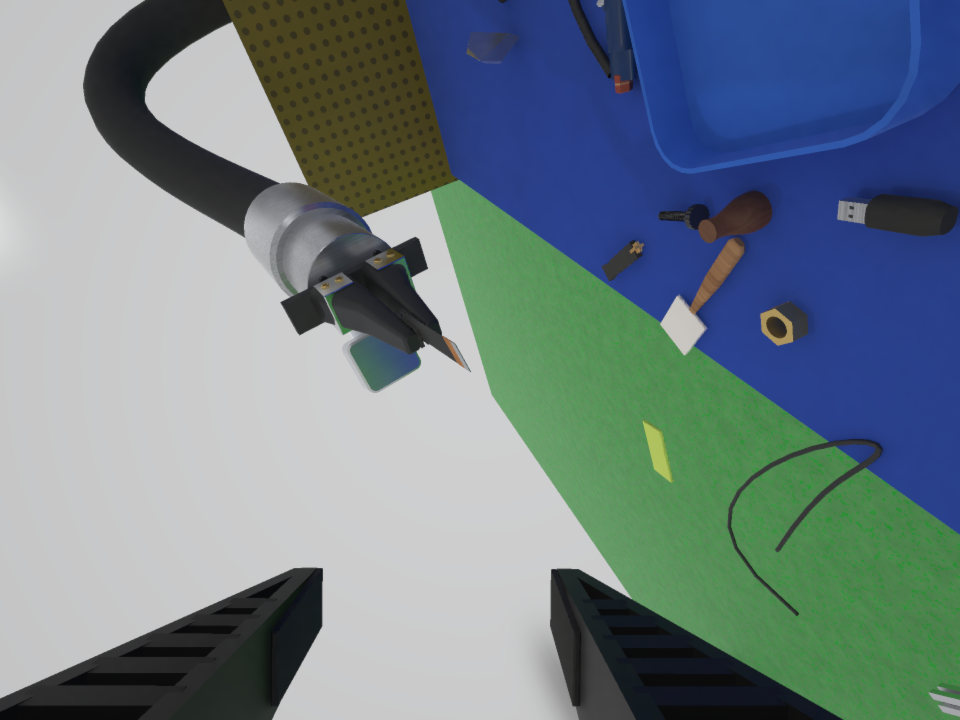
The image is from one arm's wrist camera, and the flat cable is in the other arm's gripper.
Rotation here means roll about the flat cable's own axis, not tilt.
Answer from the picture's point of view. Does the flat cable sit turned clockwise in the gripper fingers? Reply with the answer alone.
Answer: no

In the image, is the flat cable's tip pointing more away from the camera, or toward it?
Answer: toward
